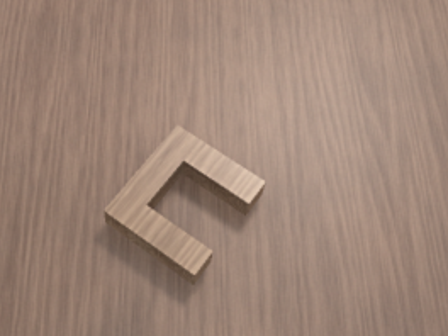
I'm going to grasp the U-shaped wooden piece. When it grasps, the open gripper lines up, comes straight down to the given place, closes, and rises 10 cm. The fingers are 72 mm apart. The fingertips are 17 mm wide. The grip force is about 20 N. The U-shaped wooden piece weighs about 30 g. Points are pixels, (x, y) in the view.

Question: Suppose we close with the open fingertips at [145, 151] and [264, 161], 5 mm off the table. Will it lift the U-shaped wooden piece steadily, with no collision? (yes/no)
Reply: no
